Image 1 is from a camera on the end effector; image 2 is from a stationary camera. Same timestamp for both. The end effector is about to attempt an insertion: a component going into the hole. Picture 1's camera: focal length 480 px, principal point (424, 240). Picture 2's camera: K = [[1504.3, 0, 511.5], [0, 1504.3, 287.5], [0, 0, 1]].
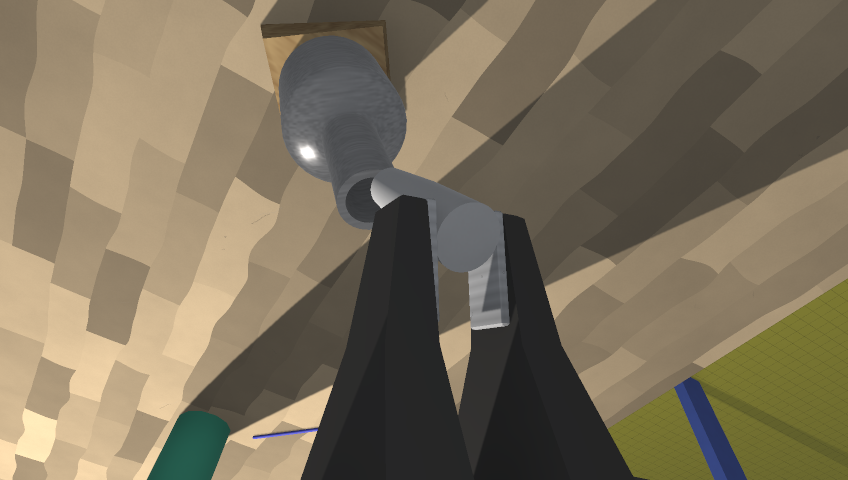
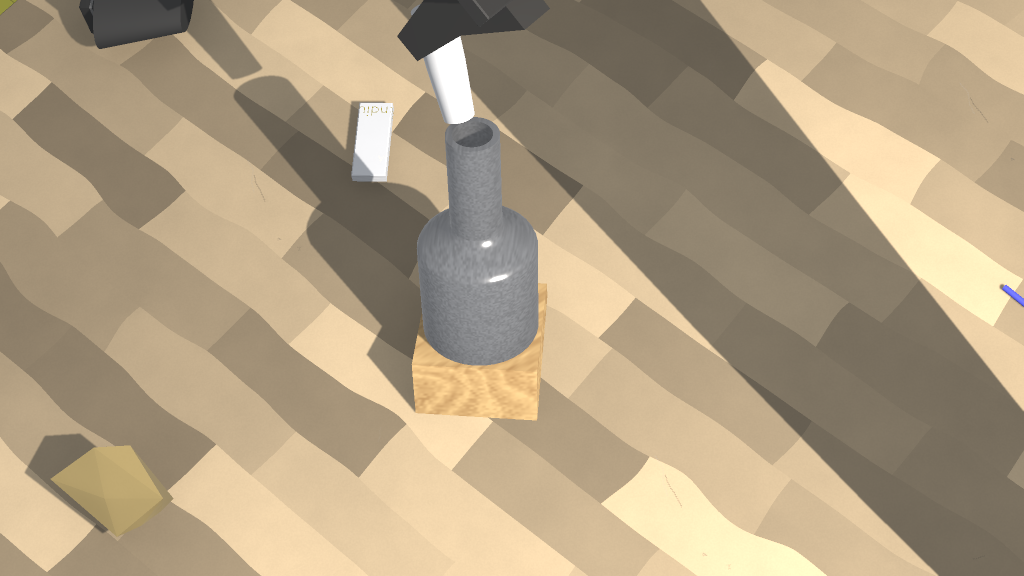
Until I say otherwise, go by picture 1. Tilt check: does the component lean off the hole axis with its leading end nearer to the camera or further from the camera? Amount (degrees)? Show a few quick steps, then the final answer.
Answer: Leading end at (390, 187)
30 mm back along its center line: (437, 217)
If it were straight, that would be at (415, 246)
The difference has a component of 15.8 px nearer to the camera
At about 3.28 px/mm, that's 15.8 / 3.28 = 4.8 mm
Its rear end leans asin(4.8 / 30) = 9° that way, so its leading end points further from the camera
=> further, 9 degrees
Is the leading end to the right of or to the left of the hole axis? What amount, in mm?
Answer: right, 6.5 mm
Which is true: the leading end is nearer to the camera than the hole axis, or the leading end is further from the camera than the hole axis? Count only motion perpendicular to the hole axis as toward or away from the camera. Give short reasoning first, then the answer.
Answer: Picture 1: leading end at (390, 187), hole at (371, 200)
Picture 2: leading end at (459, 116), hole at (472, 134)
Let g be the gap along the axis, d the offset away from picture 1's camera, and s the offset to the right in picture 1
s ≈ 6.5 mm
In picture 1 it looks -1.8 mm out along the axis: 0.53 g + 0.85 d - 0.04 s = -1.8
In picture 2 it looks 6.8 mm out along the axis: 0.78 g + 0.05 d + 0.62 s = 6.8
Solving: g = 3.8 mm, d = -4.2 mm
=> nearer
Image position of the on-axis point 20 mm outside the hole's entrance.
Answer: (384, 237)
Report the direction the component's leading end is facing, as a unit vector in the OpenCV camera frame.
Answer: [-0.44, -0.33, 0.84]
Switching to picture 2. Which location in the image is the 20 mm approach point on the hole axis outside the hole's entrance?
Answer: (470, 92)
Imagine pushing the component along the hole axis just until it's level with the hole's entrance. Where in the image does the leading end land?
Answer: (459, 124)
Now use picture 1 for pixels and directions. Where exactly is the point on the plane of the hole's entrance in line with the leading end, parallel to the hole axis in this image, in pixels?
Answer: (387, 181)
